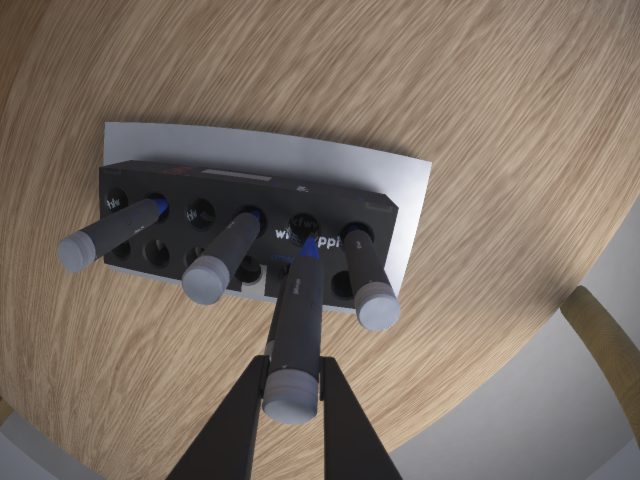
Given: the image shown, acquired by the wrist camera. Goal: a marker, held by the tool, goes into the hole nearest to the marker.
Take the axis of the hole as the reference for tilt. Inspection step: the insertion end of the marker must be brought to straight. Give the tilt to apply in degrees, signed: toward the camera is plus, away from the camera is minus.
-9.2°
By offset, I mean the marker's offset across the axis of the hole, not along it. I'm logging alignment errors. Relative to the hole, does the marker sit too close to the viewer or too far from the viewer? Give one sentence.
It sits too close to the viewer.
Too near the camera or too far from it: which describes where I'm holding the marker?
Too near the camera.
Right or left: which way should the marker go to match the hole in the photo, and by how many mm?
Left, 6.2 mm
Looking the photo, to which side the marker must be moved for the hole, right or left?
Left
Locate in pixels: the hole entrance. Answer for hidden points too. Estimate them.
(302, 230)
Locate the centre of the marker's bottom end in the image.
(311, 233)
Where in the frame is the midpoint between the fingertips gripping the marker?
(294, 360)
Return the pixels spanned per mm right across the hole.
1.5
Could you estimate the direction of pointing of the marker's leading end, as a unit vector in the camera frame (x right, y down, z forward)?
[0.04, -0.47, 0.88]
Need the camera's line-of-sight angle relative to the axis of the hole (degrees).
17.9°
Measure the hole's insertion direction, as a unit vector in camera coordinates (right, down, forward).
[0.01, -0.33, 0.94]
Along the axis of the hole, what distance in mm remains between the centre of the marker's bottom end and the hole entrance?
8.0 mm
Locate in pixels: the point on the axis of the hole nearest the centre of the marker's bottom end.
(302, 233)
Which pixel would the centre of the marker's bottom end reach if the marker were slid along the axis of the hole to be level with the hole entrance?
(312, 229)
